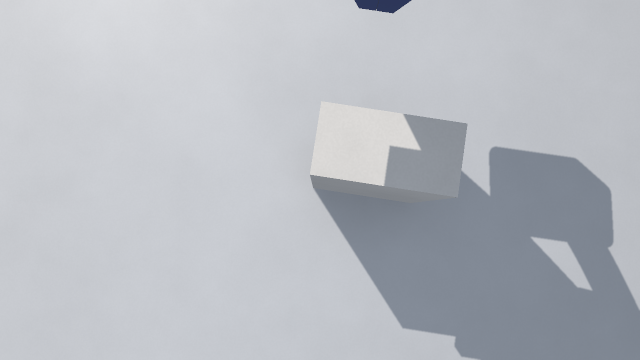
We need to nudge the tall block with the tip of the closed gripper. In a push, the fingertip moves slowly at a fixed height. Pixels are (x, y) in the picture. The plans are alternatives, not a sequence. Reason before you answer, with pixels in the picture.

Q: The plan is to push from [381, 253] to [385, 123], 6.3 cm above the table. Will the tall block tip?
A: Center of mass: [374, 162]
The push is 6.3 cm up, and the edge of the base is 1.3 cm past the center of mass.
Tipping takes table friction over about 0.2, and most tables have more.
Answer: Yes

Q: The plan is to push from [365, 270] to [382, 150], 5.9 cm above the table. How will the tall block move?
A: Center of mass: [374, 162]
The push is 5.9 cm up, and the edge of the base is 1.2 cm past the center of mass.
Tipping takes table friction over about 0.2, and most tables have more.
Answer: It starts to tip over.
